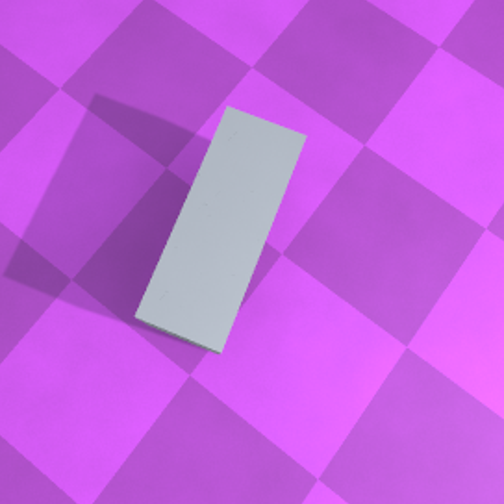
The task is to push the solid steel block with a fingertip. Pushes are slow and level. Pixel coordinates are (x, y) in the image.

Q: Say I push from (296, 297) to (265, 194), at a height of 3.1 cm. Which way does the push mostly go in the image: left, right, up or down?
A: up

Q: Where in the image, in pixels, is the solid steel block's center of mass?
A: (222, 236)

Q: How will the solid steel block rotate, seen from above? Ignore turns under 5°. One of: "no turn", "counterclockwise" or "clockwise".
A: counterclockwise
